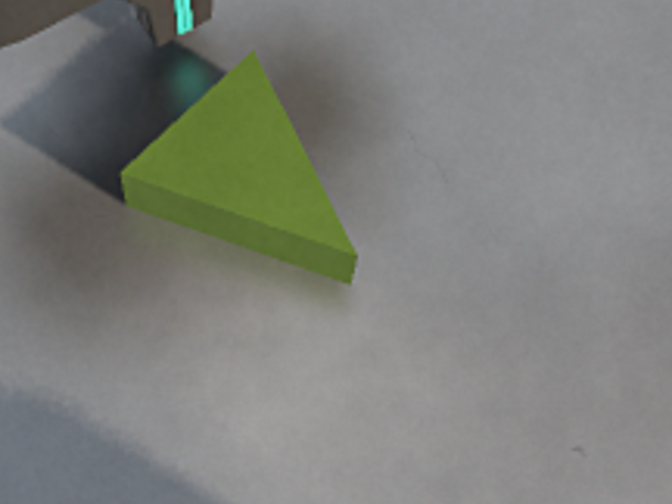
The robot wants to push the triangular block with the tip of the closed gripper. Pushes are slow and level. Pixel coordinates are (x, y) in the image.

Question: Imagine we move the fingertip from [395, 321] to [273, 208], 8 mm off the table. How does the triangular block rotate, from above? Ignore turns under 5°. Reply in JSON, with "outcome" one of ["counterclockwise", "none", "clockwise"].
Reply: {"outcome": "none"}
